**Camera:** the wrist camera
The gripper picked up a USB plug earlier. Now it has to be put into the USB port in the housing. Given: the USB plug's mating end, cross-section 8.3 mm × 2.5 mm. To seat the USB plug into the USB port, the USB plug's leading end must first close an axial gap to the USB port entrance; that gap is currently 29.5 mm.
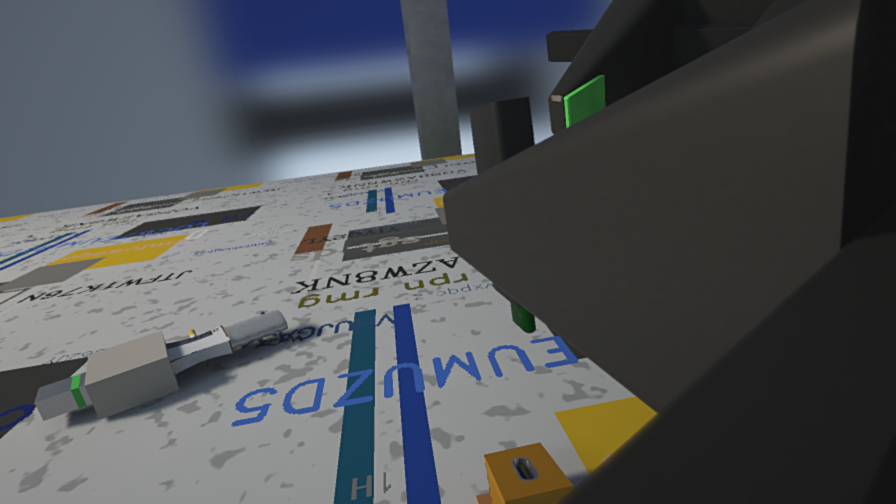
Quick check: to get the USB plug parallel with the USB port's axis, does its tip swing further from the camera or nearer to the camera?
Nearer
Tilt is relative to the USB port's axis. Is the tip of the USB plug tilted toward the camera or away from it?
away
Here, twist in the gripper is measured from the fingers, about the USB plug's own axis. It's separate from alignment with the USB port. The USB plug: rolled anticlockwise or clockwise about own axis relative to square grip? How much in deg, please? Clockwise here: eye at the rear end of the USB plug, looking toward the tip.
Clockwise, 24 degrees
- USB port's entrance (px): [524, 468]
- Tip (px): [524, 325]
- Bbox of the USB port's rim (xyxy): [513, 458, 536, 479]
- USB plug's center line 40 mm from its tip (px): [499, 123]
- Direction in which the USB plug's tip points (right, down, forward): [0.15, 0.95, 0.25]
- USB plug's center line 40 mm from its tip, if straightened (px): [493, 129]
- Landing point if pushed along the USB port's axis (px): [545, 465]
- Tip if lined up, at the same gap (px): [502, 329]
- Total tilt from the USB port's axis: 12 degrees
